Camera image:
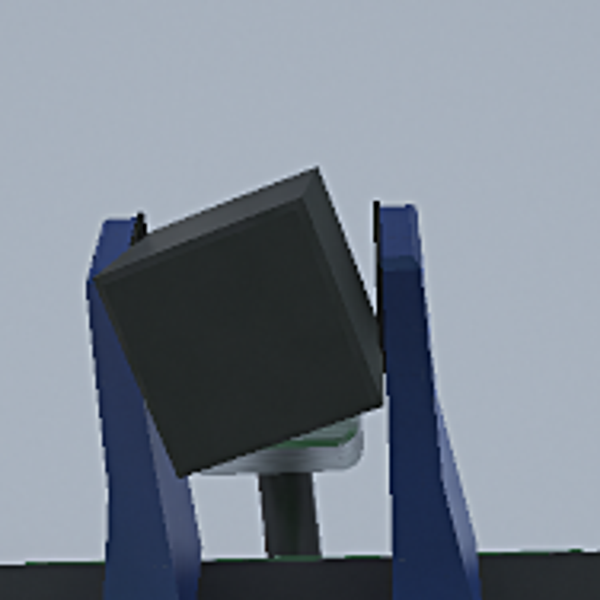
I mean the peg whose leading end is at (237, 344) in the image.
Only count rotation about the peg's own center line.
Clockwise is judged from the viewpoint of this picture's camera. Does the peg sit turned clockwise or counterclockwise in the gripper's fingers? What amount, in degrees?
Counterclockwise, 18°

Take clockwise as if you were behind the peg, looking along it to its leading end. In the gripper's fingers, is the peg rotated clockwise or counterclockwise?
Clockwise
